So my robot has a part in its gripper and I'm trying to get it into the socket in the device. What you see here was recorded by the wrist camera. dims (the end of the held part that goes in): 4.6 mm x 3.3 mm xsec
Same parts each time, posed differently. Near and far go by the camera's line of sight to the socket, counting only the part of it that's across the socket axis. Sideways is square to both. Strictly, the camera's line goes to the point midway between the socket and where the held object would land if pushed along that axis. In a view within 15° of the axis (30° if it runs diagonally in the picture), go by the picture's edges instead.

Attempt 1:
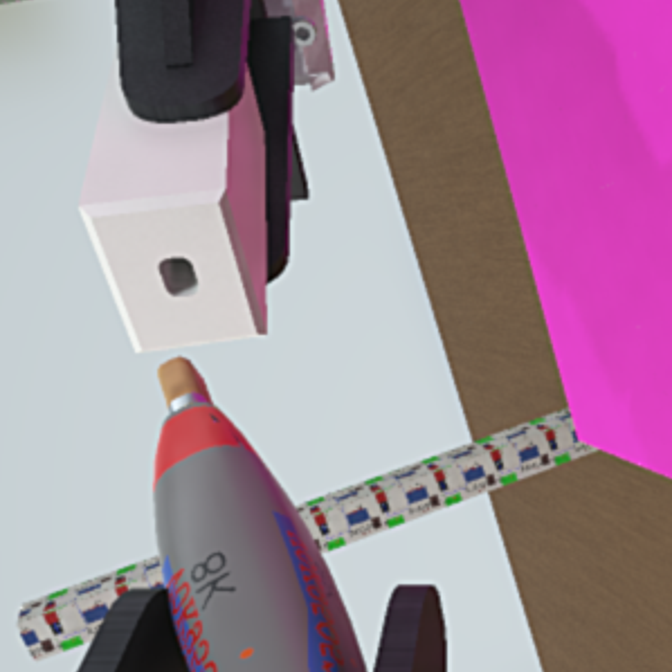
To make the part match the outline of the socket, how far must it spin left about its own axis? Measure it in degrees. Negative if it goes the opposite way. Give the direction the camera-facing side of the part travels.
-15

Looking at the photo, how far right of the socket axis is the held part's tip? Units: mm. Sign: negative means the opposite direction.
1

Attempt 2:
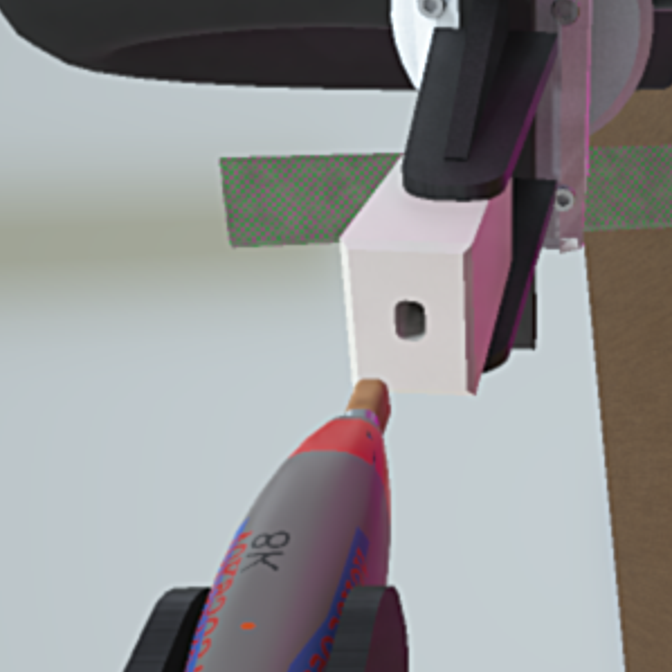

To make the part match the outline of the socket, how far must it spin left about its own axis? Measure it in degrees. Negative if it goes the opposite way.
-3

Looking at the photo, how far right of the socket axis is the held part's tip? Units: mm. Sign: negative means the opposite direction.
0

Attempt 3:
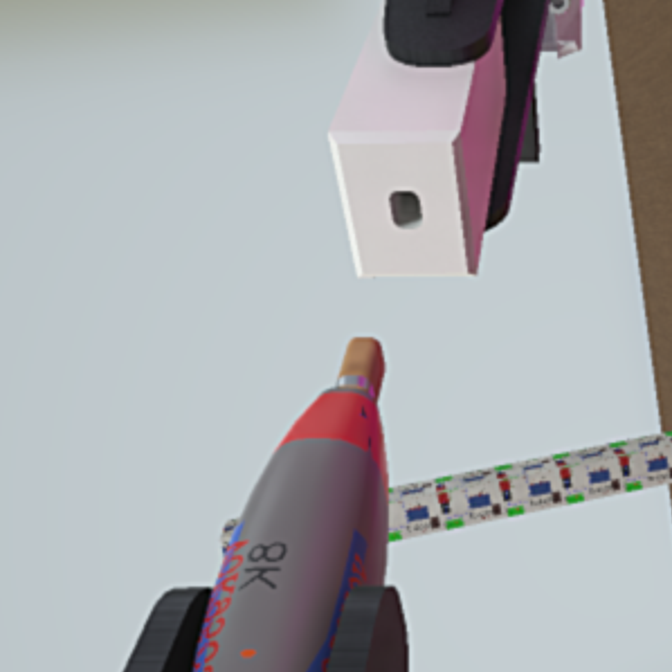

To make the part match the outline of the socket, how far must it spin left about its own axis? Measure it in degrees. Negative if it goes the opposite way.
0

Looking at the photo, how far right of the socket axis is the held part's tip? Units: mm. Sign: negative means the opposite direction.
0

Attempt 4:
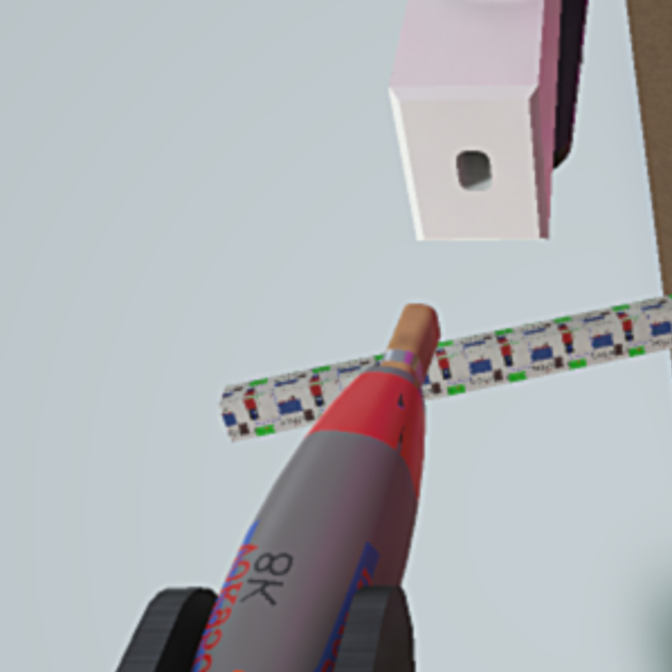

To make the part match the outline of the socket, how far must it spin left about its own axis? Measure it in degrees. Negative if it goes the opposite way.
0

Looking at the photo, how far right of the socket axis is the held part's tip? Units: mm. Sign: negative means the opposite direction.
-3

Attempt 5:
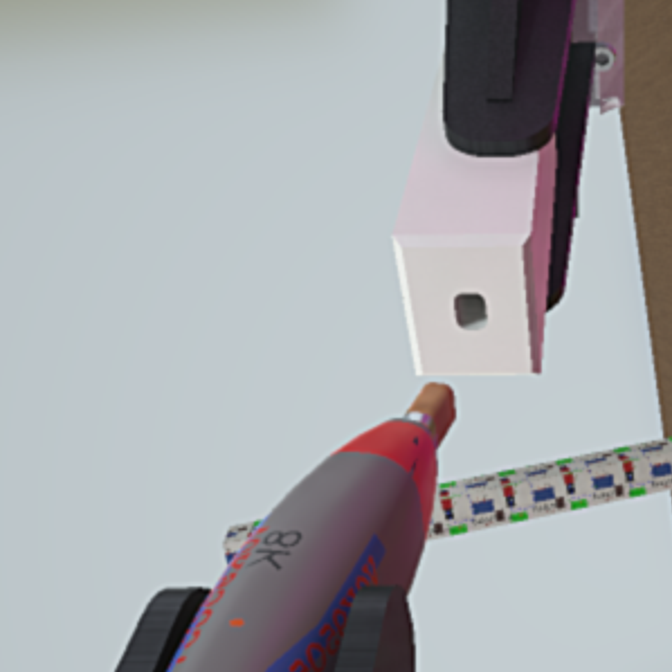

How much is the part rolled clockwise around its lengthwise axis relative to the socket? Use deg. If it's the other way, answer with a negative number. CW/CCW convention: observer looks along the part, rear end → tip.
0

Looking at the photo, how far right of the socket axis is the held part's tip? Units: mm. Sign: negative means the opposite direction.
-2

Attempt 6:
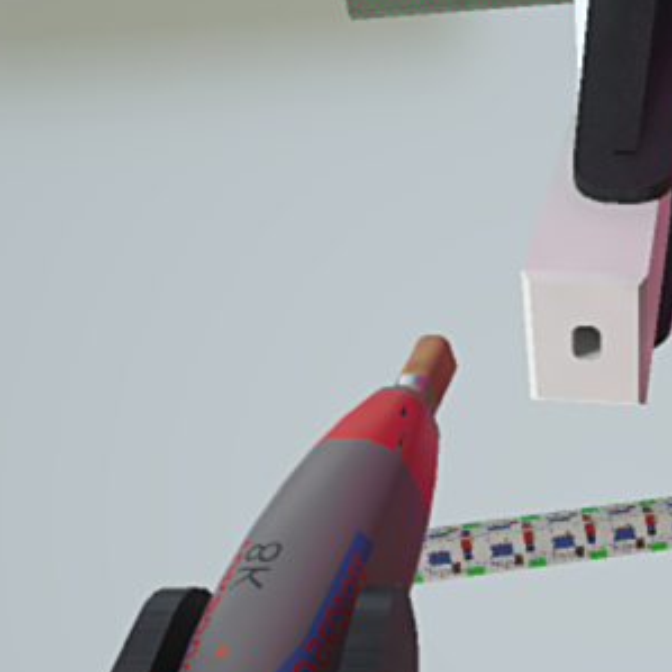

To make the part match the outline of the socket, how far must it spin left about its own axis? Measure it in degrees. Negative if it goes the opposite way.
-10

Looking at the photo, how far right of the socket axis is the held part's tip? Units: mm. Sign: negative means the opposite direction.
-15

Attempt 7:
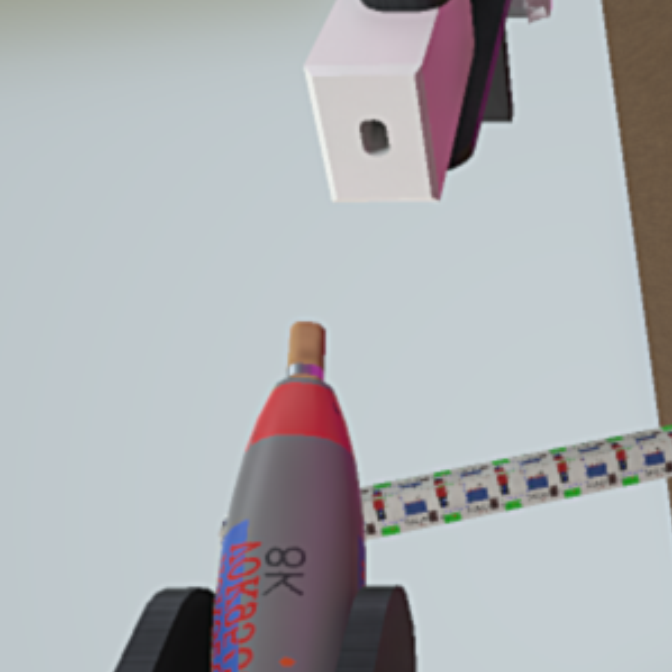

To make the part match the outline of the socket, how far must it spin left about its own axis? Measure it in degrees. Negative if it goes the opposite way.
15

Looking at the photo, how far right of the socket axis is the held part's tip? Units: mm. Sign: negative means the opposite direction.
0

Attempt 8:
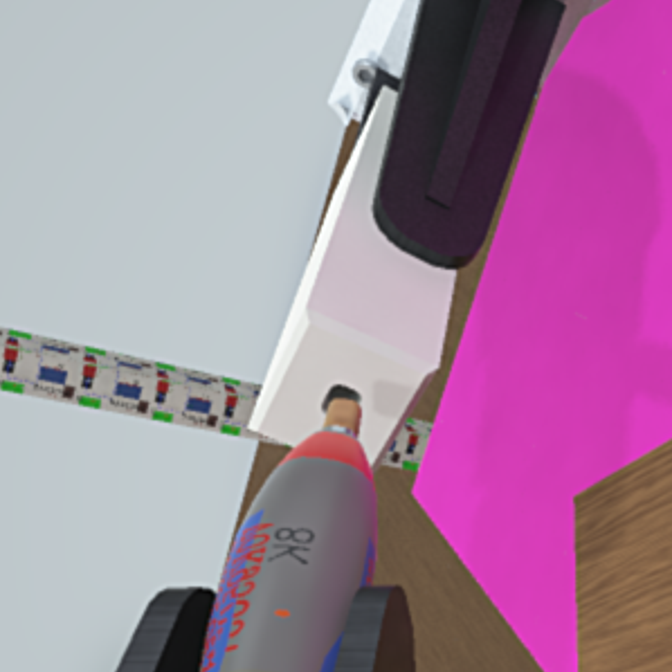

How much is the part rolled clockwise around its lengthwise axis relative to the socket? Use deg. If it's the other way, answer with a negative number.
-16

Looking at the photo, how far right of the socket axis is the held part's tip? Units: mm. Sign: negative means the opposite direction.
1
